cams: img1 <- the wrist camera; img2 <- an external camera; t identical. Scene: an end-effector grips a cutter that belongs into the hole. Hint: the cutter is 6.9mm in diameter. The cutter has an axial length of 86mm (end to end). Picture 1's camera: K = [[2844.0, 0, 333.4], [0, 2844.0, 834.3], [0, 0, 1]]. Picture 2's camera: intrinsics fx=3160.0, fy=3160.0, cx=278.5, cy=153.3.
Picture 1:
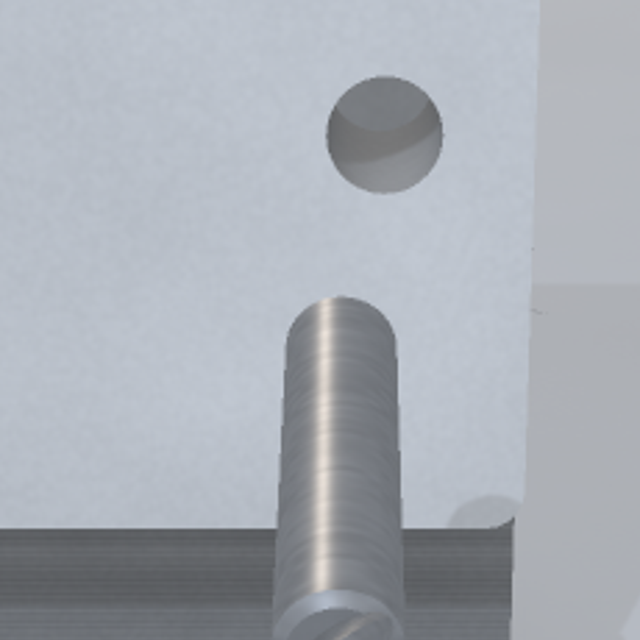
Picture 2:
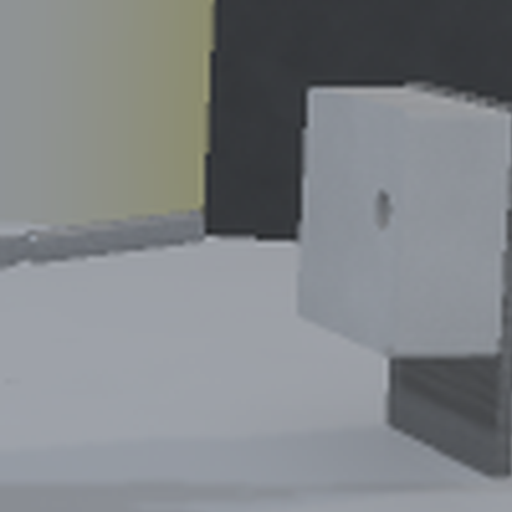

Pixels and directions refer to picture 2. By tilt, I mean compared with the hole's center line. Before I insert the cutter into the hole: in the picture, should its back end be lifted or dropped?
Lifted
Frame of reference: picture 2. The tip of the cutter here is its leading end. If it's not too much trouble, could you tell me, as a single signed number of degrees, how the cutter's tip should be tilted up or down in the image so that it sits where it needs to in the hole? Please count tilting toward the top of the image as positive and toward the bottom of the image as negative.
-7°
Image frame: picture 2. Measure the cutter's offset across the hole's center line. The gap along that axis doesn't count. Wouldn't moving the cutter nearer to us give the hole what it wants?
Yes
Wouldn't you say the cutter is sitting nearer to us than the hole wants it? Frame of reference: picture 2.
No
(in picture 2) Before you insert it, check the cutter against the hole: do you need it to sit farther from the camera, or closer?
Closer
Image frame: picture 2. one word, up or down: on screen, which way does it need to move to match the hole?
up
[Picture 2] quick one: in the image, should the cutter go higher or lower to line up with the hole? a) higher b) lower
a
